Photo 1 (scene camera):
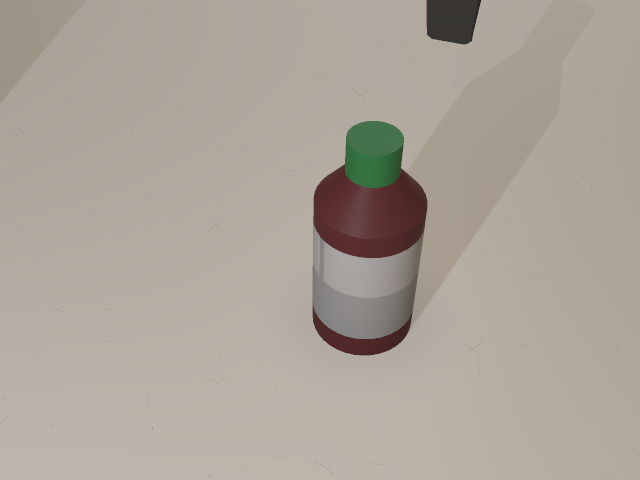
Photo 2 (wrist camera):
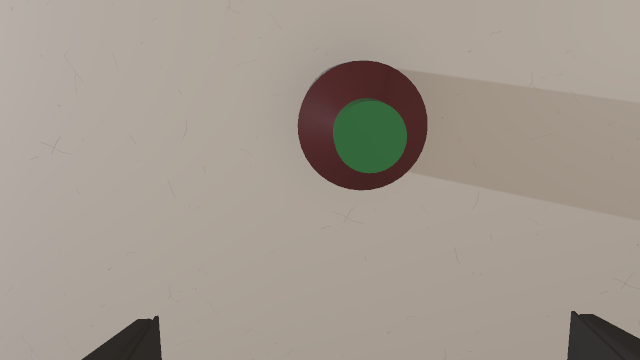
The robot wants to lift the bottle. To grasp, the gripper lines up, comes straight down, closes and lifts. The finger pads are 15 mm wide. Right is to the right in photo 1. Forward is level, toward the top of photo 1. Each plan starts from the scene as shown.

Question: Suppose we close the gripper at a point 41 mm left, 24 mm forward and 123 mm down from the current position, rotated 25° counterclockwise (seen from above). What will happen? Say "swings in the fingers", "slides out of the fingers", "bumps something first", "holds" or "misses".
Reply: holds

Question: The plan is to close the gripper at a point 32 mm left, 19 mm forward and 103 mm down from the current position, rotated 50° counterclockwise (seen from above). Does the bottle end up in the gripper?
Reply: Yes.

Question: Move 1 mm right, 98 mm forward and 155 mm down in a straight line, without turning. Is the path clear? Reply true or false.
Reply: false

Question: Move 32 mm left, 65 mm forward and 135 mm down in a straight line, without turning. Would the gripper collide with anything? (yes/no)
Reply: yes
